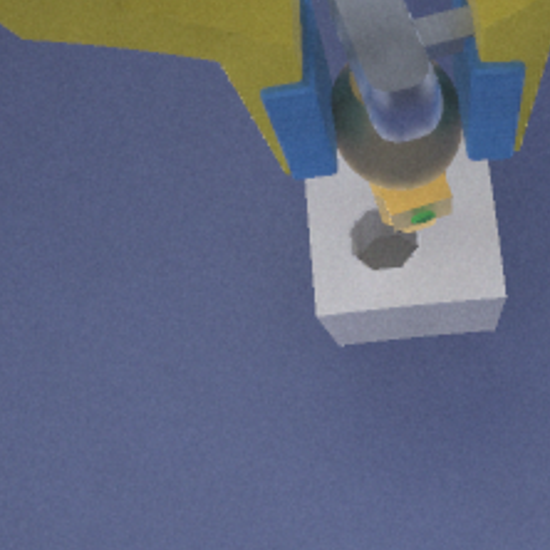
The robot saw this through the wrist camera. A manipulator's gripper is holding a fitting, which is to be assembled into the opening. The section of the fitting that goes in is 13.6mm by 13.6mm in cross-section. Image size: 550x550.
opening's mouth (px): x=384, y=237
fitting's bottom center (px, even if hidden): x=410, y=201
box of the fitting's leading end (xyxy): [377, 171, 442, 231]
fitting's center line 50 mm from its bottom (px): x=395, y=113
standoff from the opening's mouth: 12.1 mm
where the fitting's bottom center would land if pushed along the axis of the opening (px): x=412, y=220
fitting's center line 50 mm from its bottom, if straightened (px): x=393, y=78

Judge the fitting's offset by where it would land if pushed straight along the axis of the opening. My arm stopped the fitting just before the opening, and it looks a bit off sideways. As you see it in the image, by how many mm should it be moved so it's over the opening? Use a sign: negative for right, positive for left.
+6.9 mm

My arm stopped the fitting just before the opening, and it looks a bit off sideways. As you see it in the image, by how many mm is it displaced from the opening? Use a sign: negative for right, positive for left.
-6.9 mm

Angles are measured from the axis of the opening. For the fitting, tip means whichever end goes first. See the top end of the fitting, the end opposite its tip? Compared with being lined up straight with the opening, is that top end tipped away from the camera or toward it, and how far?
Toward the camera, 7 degrees.

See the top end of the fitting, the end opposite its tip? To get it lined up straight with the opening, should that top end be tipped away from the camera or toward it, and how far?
Away from the camera, 7 degrees.

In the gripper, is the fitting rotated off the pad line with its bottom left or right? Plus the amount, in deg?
right, 1°

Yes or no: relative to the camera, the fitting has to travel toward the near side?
Yes

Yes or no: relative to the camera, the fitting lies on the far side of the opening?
Yes
